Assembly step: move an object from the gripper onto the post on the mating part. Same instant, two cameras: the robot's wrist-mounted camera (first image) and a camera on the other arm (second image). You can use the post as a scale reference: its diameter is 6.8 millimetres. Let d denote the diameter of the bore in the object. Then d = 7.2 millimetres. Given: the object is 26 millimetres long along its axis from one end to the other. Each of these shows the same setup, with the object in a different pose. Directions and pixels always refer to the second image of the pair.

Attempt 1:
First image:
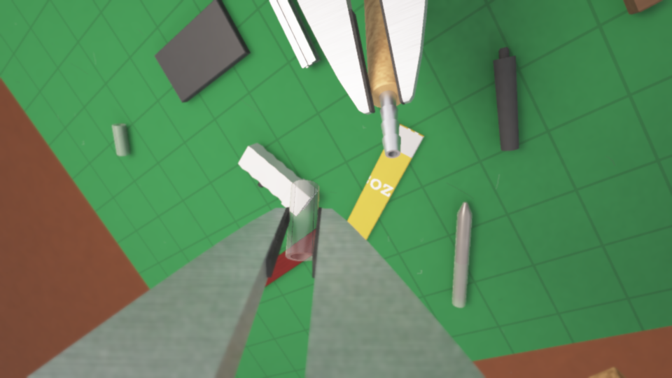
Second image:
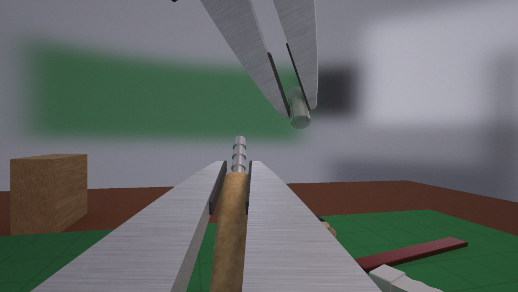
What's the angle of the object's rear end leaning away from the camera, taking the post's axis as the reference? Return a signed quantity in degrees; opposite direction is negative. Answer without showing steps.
0
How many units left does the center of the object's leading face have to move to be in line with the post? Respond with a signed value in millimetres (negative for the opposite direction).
32.5
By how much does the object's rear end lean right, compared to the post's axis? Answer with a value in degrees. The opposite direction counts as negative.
0
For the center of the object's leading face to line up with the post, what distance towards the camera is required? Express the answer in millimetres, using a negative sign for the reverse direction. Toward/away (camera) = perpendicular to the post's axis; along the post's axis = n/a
-1.8
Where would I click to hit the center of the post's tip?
(240, 139)
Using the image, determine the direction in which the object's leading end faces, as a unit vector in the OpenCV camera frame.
[0.01, 0.72, -0.69]

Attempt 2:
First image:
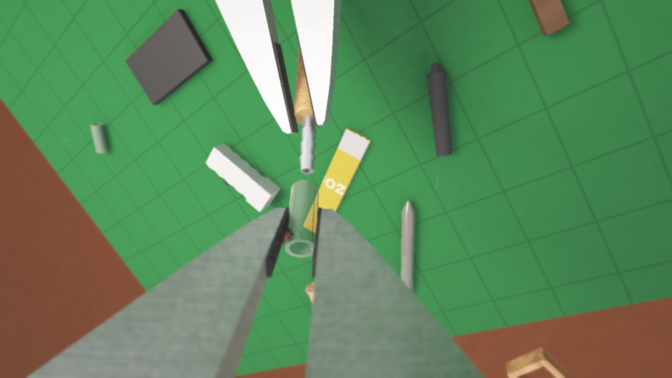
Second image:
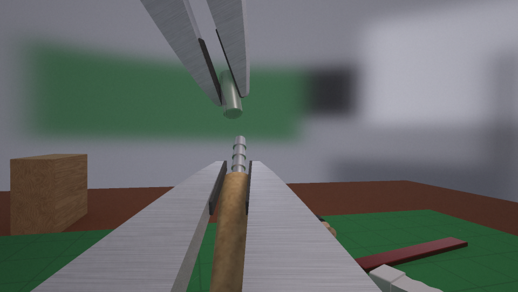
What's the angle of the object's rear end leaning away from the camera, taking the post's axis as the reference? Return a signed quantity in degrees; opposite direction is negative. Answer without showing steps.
-16
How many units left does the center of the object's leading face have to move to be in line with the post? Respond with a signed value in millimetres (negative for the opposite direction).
-4.5
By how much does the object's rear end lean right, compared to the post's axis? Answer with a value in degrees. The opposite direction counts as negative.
-11
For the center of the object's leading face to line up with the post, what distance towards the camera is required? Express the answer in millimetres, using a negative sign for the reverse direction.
-6.6
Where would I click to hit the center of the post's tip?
(240, 139)
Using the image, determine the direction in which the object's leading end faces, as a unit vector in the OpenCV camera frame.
[0.16, 0.88, -0.44]
